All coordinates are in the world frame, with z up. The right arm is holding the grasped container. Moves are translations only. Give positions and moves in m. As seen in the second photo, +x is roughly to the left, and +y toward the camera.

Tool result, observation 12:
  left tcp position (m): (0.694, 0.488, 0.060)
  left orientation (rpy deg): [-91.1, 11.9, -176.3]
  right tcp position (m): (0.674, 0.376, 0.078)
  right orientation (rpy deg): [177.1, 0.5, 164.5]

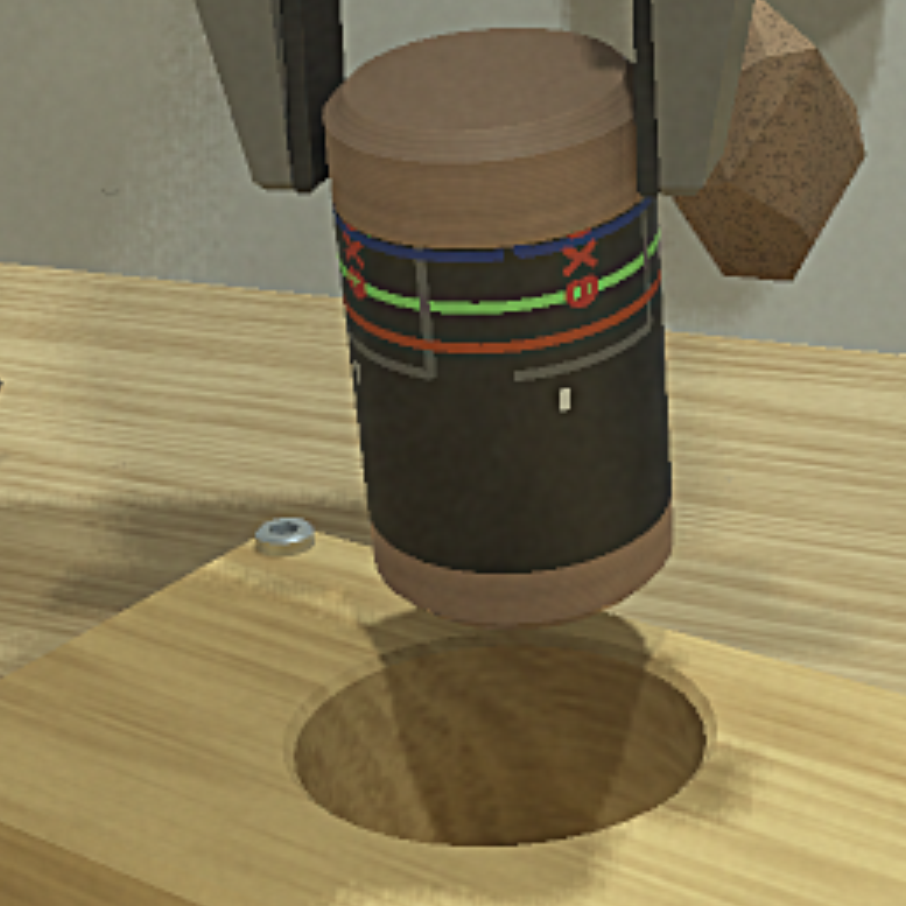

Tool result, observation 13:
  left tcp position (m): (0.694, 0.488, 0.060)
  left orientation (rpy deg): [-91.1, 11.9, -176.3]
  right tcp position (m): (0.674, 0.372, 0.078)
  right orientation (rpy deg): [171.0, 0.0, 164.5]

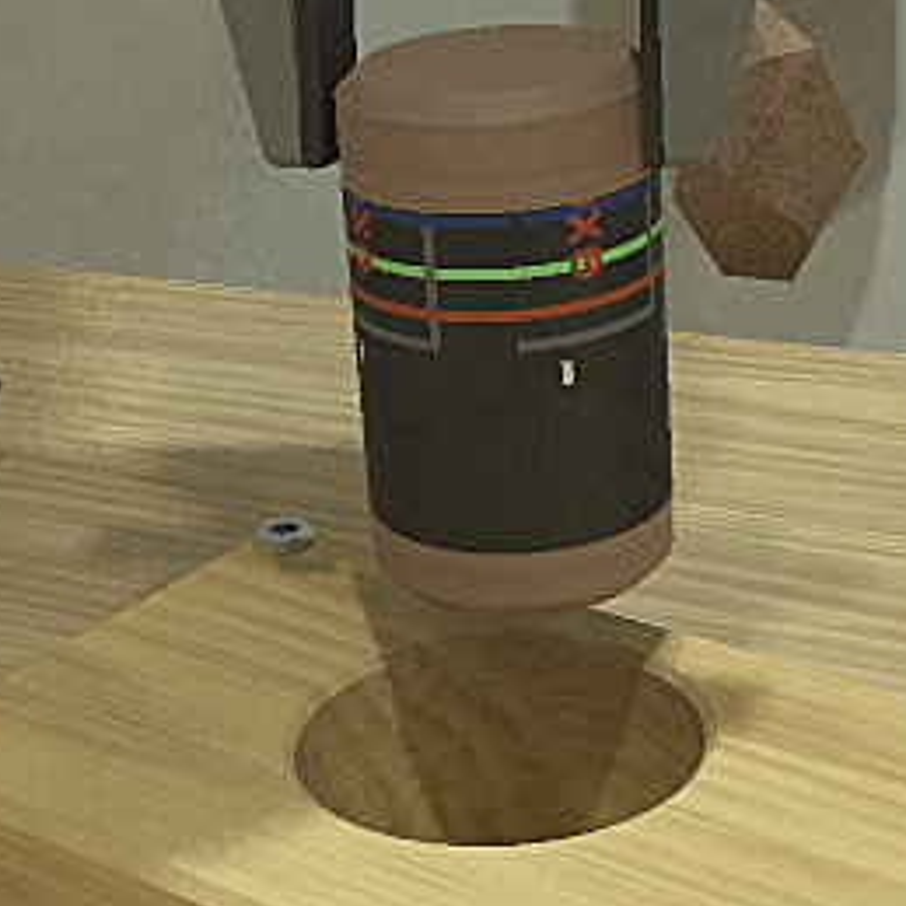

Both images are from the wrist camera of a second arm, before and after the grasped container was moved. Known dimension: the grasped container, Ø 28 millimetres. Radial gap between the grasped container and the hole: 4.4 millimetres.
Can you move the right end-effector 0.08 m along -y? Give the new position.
(0.674, 0.292, 0.078)
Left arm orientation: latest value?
[-91.1, 11.9, -176.3]
